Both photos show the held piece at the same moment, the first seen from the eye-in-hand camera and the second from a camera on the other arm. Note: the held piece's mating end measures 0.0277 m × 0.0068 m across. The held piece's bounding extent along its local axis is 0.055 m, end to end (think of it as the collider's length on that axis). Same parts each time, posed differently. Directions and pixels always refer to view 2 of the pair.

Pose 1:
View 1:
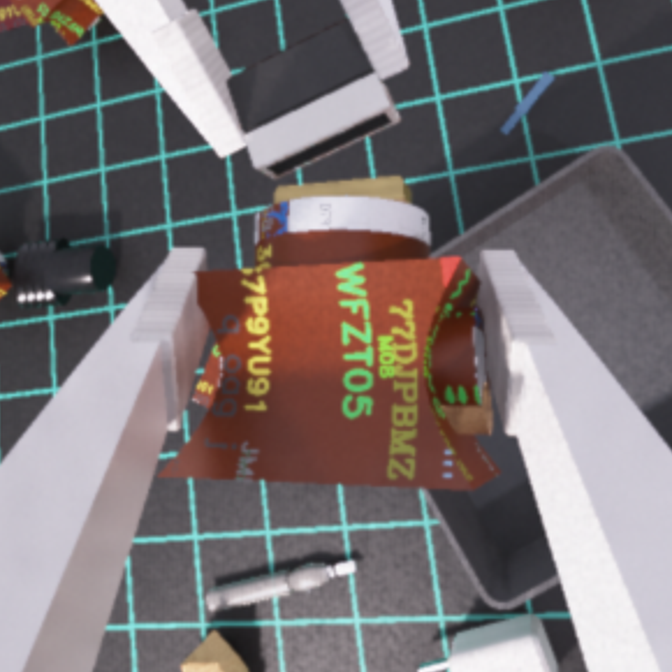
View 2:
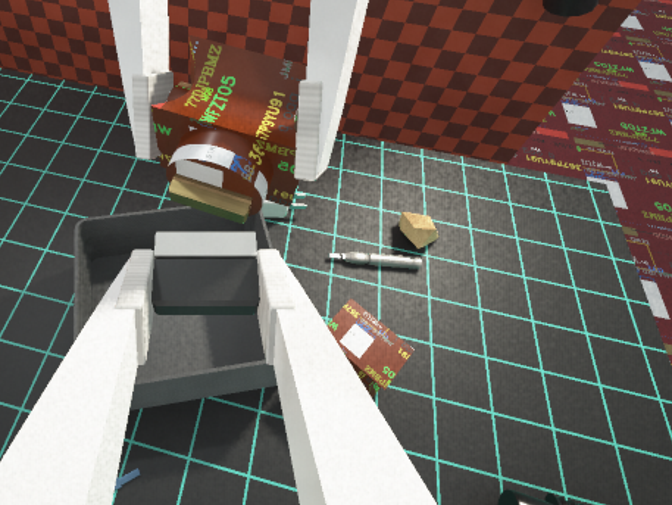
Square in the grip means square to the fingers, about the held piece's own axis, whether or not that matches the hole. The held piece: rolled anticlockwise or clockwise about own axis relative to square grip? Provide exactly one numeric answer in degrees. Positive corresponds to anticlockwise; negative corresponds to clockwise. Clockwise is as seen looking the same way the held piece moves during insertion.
+17.9
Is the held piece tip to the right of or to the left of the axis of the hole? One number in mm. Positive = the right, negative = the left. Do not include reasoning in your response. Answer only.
+0.2
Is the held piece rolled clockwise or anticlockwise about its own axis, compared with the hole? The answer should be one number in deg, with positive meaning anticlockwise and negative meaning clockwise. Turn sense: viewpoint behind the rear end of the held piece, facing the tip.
+0.6
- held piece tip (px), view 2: (206, 207)
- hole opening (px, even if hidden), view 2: (205, 239)
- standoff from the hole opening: 10.5 mm

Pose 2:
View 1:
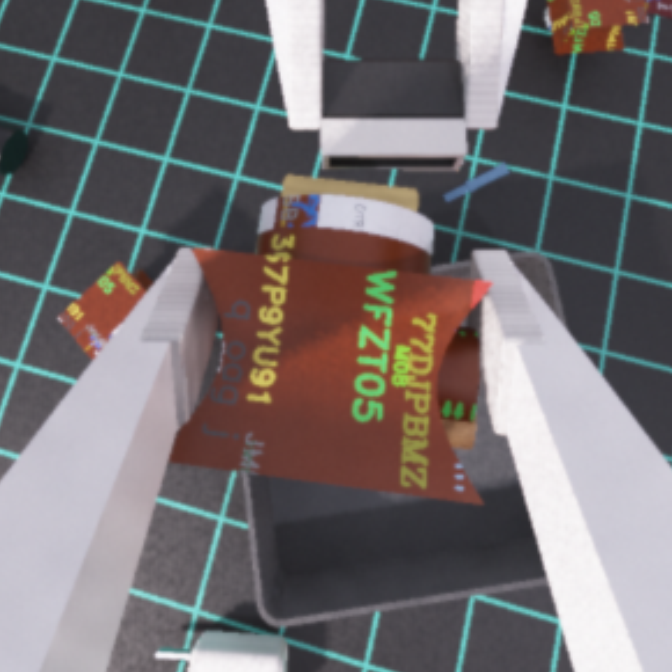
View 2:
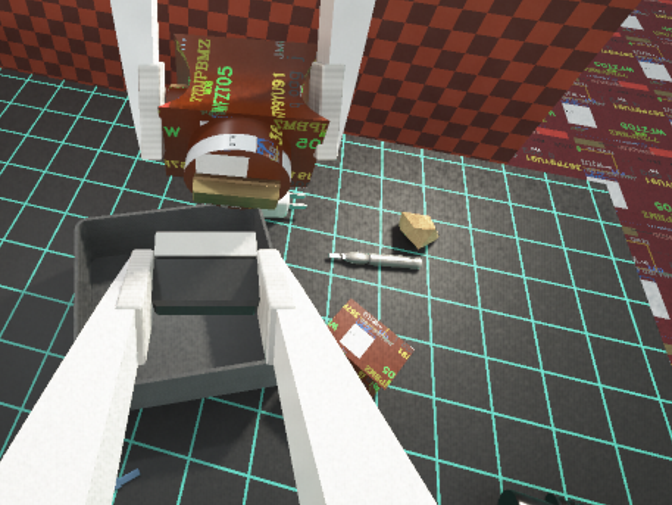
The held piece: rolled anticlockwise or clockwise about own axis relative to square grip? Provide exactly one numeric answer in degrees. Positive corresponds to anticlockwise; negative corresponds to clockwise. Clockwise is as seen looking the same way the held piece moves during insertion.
0.0
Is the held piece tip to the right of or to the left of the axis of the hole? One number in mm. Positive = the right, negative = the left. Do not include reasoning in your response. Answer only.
+9.7
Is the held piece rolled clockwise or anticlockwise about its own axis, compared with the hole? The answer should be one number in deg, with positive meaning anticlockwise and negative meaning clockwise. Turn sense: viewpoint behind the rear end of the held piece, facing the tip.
0.0
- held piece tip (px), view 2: (234, 201)
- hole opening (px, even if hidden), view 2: (205, 239)
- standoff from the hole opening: 8.6 mm
